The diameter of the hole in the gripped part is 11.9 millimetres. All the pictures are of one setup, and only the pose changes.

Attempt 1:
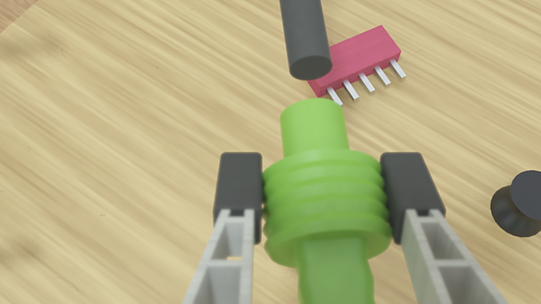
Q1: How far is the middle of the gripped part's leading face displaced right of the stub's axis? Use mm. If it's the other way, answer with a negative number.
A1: -1.8
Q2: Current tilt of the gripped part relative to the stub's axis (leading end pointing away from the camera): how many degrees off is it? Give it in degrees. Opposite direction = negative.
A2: 2
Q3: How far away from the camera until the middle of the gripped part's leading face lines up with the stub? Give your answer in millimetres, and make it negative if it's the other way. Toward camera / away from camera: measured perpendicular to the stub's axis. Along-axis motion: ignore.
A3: -0.6
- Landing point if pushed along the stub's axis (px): (304, 70)

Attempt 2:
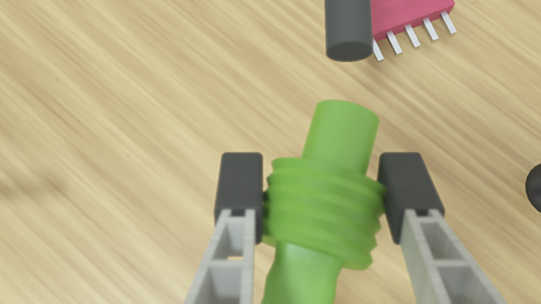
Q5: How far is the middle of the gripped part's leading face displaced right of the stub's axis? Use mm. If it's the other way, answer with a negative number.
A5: -1.0
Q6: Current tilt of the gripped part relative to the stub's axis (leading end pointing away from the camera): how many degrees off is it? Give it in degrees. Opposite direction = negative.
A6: 3
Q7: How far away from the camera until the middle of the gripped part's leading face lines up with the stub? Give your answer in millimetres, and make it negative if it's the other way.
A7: -7.1
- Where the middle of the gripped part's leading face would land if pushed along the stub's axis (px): (345, 64)

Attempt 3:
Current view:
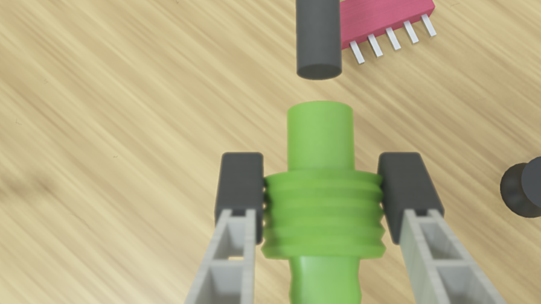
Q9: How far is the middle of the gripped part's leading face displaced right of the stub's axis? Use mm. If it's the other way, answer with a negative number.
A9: -0.1
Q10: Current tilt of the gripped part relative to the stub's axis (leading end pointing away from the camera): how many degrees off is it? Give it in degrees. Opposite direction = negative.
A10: 0
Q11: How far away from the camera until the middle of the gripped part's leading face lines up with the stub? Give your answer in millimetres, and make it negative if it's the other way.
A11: 0.2
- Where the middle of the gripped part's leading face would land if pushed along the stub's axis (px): (318, 72)

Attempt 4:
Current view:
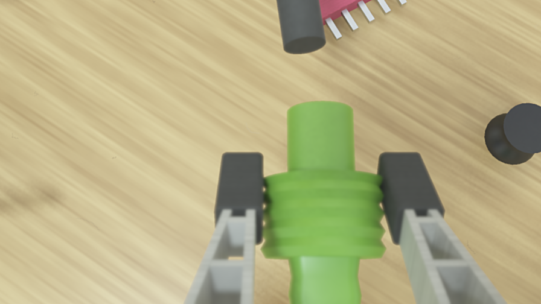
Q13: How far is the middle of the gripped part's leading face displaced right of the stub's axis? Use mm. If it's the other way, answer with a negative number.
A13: 1.2
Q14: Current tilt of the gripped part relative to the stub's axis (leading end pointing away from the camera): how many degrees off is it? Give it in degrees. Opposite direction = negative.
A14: 1
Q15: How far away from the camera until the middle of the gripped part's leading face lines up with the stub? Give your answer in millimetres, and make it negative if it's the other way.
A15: 6.5
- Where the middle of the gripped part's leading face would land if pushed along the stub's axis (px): (307, 34)

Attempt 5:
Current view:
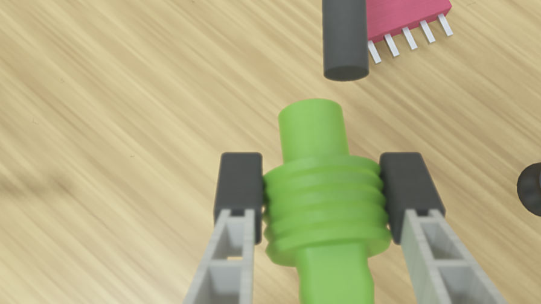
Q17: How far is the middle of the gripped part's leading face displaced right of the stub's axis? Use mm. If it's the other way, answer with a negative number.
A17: -9.2
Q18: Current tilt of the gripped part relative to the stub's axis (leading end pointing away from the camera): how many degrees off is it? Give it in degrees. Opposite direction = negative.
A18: 10
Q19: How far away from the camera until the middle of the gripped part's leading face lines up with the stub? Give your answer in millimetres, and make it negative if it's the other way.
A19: -1.1
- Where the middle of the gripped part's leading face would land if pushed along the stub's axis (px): (309, 76)
